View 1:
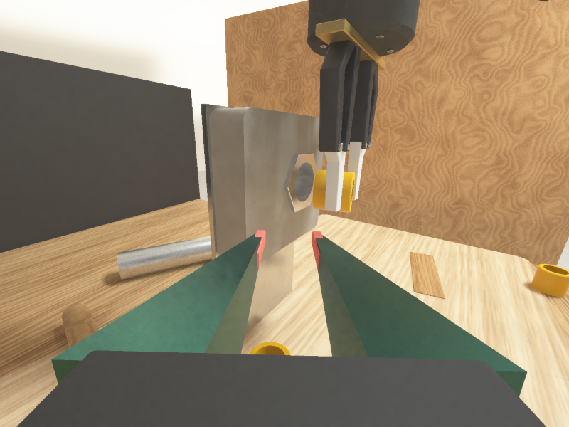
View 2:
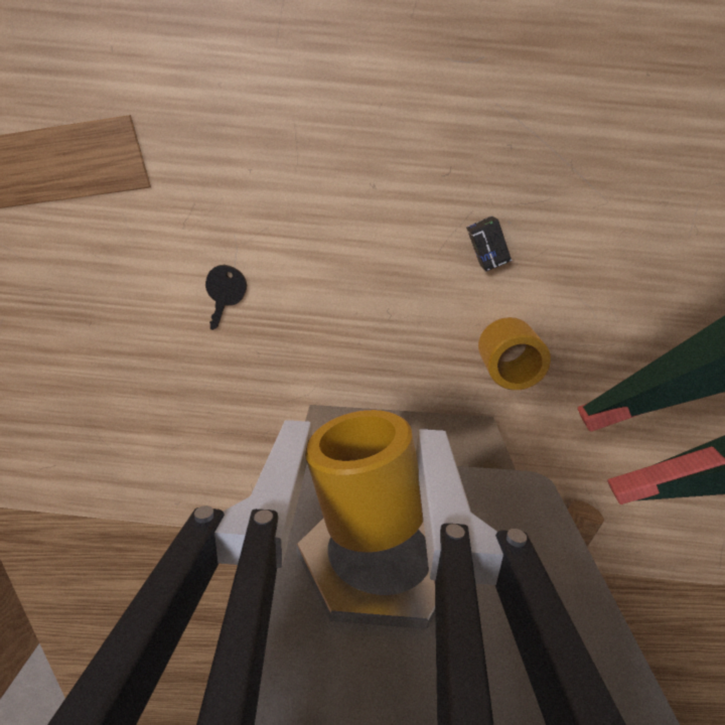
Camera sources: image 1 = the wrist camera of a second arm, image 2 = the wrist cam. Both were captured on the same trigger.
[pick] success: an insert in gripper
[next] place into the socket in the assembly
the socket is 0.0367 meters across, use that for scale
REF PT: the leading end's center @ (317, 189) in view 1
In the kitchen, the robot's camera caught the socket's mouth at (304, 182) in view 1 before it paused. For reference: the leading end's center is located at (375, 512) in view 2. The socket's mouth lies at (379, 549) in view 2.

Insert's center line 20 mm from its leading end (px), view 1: (338, 191)
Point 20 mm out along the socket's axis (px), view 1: (324, 185)
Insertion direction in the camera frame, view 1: [-0.84, -0.19, 0.50]
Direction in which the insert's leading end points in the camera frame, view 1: [-0.95, -0.13, 0.29]
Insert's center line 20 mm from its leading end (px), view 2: (364, 466)
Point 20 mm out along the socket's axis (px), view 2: (383, 505)
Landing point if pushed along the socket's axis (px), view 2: (373, 537)
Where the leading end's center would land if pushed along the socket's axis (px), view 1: (305, 187)
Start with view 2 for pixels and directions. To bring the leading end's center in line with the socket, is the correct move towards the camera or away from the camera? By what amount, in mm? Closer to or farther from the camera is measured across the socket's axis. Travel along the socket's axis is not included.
5.2 mm towards
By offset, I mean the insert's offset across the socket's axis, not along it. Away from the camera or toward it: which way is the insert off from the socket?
away
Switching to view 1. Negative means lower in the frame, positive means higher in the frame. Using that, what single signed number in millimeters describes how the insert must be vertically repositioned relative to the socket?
+4.7 mm
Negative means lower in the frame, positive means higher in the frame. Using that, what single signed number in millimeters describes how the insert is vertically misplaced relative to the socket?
-4.7 mm
